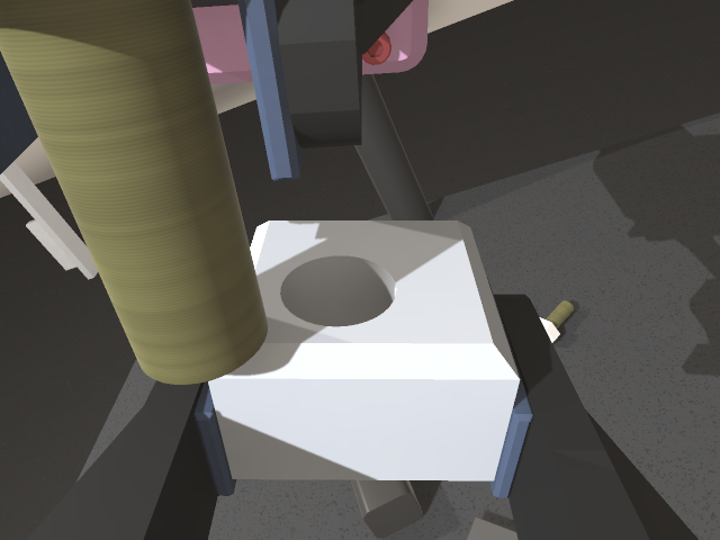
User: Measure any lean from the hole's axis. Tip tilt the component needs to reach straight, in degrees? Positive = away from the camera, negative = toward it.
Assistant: +3°
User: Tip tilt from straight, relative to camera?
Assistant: 3° toward the camera.
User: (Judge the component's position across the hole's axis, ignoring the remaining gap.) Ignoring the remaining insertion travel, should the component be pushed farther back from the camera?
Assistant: Yes.
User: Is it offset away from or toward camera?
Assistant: Toward
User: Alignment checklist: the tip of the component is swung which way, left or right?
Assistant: right
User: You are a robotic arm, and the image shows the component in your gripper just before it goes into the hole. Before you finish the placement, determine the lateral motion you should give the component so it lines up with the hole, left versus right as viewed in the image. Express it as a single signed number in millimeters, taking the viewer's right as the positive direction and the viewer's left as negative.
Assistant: +12 mm
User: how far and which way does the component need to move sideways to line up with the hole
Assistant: 12 mm right
